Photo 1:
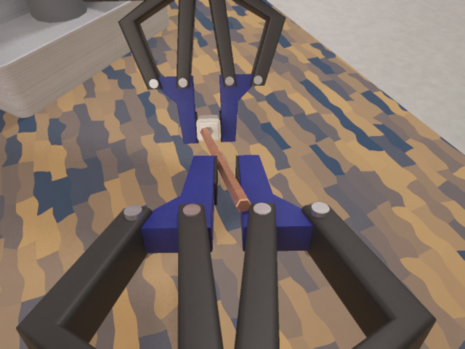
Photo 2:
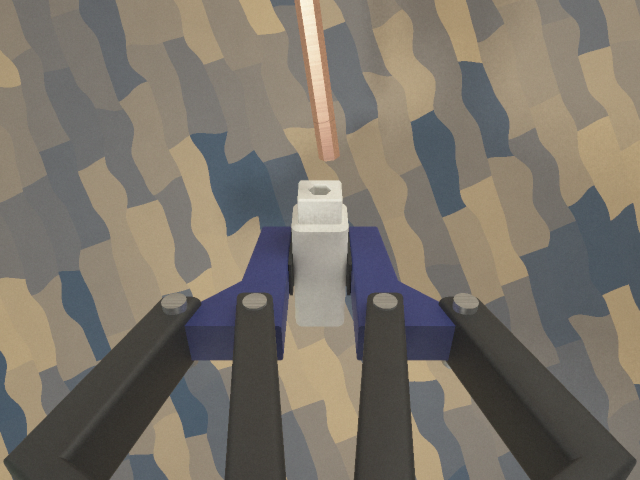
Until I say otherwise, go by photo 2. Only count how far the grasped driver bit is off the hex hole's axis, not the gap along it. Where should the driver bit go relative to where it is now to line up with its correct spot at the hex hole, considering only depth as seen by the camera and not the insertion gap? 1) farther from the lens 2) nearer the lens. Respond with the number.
1
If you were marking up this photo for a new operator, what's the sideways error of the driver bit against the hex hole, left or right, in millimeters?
Right, 2.0 mm
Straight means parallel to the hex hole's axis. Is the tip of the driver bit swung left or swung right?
It's swung right.
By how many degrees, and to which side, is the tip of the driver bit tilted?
8.6° to the right
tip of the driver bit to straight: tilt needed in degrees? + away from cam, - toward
+8.1°
